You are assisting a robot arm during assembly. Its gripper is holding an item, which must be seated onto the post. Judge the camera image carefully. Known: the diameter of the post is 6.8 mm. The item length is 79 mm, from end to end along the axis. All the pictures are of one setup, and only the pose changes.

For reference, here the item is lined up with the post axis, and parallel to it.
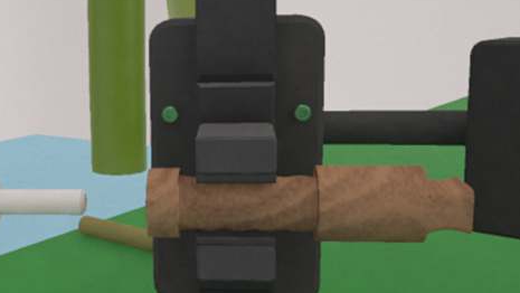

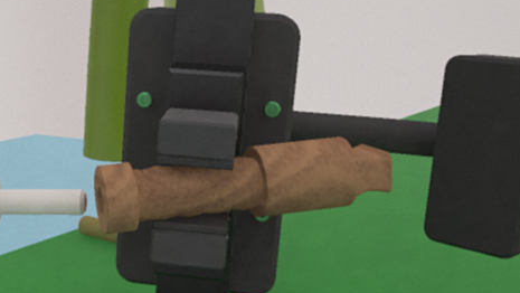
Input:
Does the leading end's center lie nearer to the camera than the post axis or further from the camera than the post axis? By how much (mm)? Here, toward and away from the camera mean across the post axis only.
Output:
3 mm nearer

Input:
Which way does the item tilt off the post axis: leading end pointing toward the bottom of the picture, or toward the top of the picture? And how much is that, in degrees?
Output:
7 deg down

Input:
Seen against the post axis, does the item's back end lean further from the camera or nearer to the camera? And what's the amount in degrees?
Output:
19 deg further
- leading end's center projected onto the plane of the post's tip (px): x=83, y=199

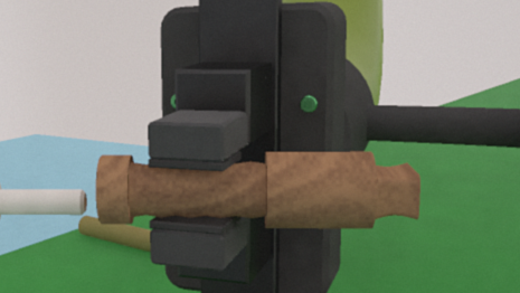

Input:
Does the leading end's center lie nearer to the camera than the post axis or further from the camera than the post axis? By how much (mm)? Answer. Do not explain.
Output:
2 mm nearer

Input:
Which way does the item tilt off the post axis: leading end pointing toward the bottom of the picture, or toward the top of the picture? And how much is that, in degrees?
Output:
0 deg

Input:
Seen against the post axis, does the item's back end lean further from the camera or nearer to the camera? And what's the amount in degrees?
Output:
0 deg
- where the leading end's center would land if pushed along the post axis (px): x=84, y=189

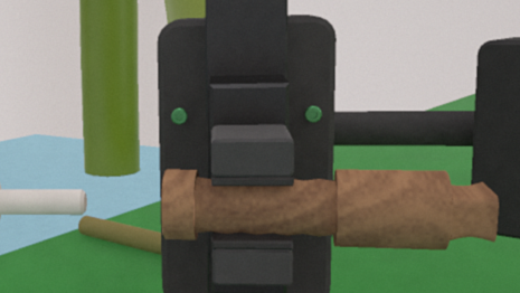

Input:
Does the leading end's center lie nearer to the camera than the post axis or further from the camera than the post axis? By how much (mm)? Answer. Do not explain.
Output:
1 mm nearer

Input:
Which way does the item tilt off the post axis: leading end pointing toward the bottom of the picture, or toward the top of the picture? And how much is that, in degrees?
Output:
1 deg up

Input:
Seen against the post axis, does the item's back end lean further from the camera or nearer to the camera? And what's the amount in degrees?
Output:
3 deg nearer
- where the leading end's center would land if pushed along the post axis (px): x=84, y=203

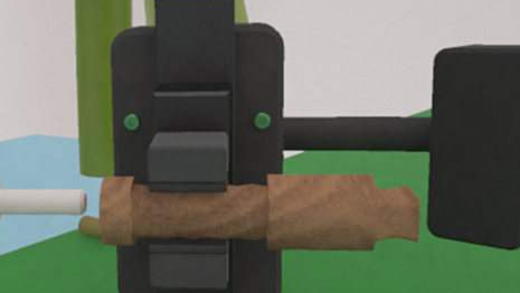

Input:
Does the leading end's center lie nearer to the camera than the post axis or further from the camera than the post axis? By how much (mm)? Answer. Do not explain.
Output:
1 mm further

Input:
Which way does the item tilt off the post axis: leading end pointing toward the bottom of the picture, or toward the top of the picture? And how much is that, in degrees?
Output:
0 deg

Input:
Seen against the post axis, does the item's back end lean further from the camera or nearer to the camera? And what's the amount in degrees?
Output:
0 deg
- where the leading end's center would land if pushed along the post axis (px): x=85, y=210

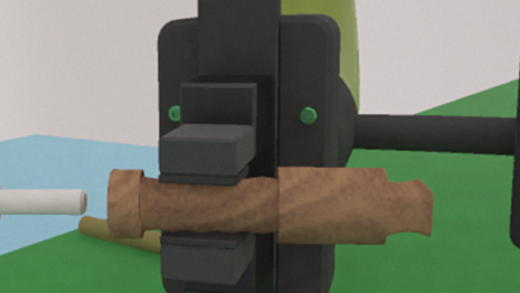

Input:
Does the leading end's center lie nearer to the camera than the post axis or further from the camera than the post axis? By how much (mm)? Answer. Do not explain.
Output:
2 mm nearer

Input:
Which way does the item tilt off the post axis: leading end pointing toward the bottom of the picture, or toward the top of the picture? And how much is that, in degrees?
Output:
0 deg

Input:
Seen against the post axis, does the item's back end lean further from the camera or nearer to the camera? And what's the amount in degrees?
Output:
0 deg
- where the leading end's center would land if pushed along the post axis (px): x=84, y=203

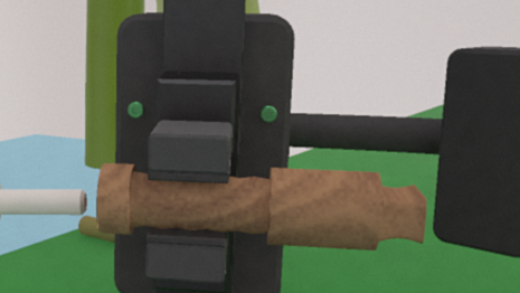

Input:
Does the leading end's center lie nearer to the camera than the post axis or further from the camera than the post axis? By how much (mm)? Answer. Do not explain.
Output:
5 mm nearer

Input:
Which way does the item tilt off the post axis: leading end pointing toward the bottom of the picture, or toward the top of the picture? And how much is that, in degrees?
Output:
3 deg up

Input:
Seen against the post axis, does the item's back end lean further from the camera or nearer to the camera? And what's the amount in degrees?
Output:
0 deg
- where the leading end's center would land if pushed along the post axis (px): x=82, y=197
